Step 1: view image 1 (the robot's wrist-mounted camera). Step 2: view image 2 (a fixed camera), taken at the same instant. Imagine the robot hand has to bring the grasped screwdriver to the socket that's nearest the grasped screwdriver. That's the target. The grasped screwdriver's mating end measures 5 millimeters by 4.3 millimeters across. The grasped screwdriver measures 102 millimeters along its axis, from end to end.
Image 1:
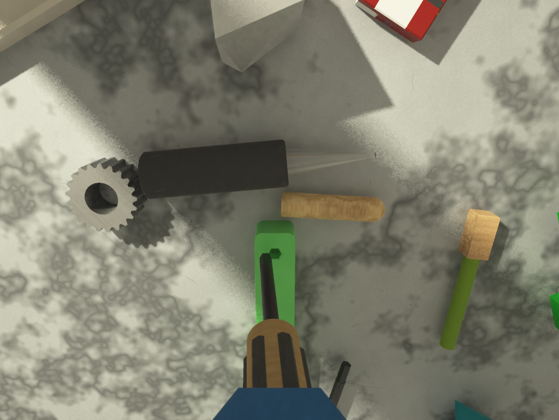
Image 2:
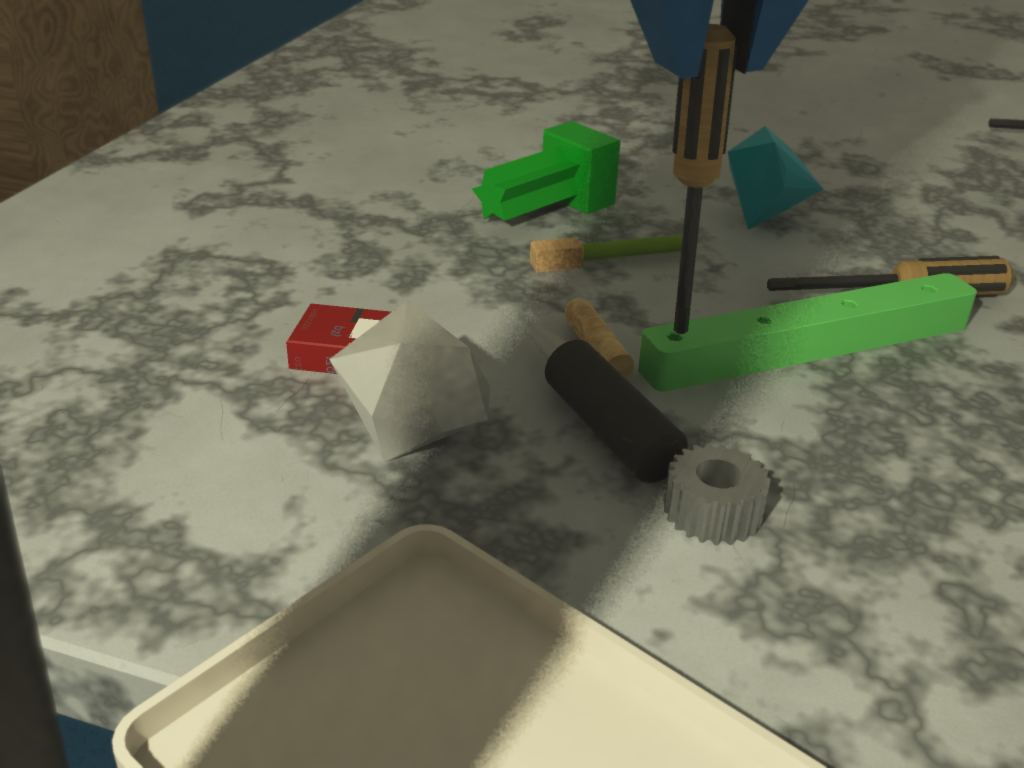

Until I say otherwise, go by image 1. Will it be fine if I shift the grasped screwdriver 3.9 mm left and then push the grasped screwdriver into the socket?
Not yet. That move goes the wrong way. Tilt the grasped screwdriver's back end 4° left, pivoting on its tip. Move the grasped screwdriver 3.9 mm right. Then push it straight in.
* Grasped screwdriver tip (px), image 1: (265, 257)
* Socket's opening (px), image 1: (274, 254)
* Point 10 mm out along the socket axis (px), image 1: (274, 264)
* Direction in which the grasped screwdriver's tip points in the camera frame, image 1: [-0.07, -0.32, 0.95]
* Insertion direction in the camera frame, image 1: [0.00, -0.31, 0.95]
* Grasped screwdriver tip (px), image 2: (680, 331)
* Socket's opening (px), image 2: (674, 336)
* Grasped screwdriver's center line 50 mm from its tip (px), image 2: (694, 192)
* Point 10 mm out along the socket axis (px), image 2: (678, 311)
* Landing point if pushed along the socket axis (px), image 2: (679, 342)
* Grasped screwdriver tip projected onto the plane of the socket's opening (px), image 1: (265, 253)
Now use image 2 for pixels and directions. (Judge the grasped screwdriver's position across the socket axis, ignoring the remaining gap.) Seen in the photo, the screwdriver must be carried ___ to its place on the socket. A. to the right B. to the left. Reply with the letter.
B
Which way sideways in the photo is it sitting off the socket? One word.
right
